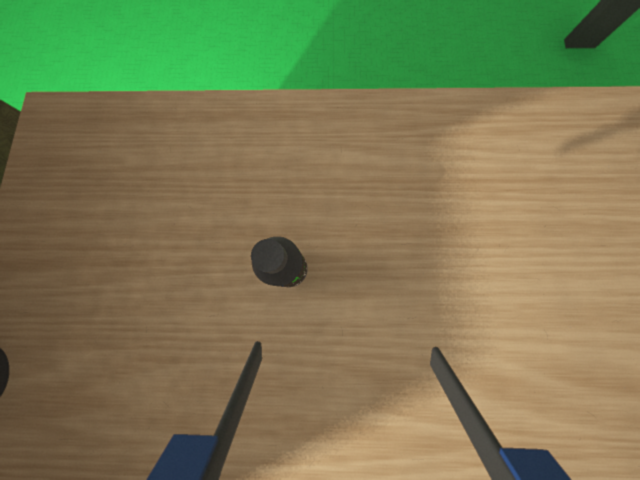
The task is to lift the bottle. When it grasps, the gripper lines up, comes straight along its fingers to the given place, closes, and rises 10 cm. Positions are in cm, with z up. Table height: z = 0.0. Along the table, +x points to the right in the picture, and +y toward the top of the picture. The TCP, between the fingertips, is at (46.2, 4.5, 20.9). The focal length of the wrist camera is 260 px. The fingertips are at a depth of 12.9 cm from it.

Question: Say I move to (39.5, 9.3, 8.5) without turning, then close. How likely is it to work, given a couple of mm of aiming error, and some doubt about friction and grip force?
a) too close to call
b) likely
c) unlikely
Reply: a
